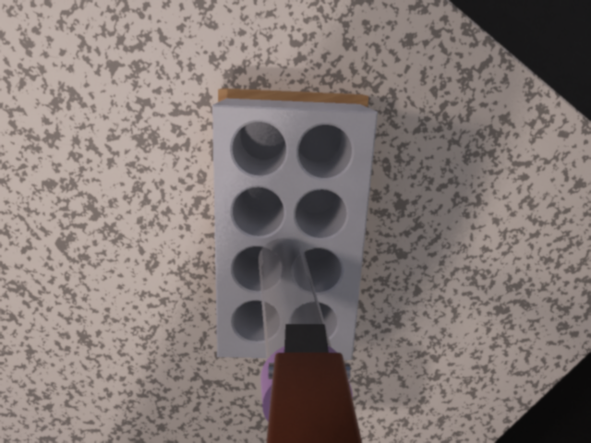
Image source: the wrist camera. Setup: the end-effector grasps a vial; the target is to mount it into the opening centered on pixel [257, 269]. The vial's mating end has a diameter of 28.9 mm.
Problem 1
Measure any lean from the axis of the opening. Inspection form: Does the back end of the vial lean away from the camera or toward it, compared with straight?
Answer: The back end leans 4.0° away from the camera.
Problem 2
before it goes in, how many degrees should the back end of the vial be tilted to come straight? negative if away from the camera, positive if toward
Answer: +4.0°
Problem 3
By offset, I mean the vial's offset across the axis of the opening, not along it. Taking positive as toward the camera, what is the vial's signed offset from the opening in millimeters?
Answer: +10.3 mm
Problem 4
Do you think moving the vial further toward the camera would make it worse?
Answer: Yes
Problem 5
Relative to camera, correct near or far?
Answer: Far
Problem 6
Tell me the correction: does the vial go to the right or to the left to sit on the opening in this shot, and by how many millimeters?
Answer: To the left, 14.6 millimeters
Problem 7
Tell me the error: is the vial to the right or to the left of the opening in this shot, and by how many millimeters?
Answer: To the right, 14.6 millimeters
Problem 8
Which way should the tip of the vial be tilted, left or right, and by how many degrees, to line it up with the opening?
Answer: Right, 5.7 degrees
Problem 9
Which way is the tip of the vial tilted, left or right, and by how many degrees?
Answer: Left, 5.7 degrees
